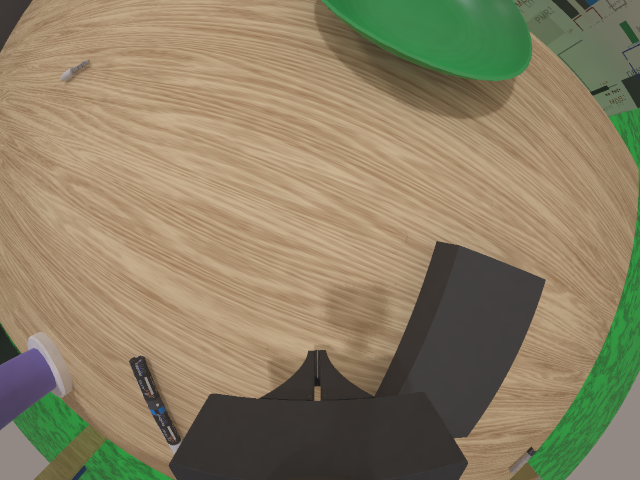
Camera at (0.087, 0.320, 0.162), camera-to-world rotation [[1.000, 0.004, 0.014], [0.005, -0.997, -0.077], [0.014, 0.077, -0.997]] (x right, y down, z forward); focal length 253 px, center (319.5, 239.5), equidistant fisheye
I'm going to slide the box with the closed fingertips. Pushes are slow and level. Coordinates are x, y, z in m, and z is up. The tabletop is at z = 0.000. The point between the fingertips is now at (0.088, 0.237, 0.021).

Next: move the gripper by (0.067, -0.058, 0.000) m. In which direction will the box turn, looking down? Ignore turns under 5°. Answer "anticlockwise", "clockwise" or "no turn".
anticlockwise

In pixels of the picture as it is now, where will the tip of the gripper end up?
(406, 412)

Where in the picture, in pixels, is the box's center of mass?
(460, 355)

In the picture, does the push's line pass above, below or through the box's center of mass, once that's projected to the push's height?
Below it

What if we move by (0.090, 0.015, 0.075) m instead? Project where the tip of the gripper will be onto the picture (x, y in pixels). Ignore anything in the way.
(523, 383)
